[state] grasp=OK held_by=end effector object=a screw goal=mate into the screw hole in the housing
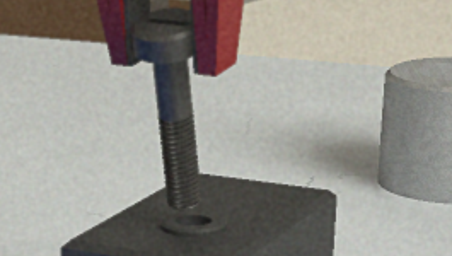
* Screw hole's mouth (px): [193, 220]
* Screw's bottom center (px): [184, 202]
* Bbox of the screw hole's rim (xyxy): [174, 214, 212, 225]
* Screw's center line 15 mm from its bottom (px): [175, 109]
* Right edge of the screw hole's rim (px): [212, 220]
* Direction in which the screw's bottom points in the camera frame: [0.19, 0.80, 0.57]
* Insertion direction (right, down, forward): [0.04, 0.93, 0.36]
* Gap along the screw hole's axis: 3 mm
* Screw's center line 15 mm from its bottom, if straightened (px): [187, 99]
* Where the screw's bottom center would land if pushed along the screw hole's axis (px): [184, 221]
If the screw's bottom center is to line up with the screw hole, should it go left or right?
Right
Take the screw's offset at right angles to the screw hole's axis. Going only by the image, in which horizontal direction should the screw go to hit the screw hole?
Rightward
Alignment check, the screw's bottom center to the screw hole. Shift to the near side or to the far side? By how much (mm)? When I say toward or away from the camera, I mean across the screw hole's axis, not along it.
0 mm
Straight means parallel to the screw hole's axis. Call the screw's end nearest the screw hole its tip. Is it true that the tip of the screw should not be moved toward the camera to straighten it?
No
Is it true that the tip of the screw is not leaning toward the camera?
Yes
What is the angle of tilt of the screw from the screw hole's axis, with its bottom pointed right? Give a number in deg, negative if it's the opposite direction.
6
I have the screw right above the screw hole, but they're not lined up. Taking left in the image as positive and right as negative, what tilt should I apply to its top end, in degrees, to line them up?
-6°
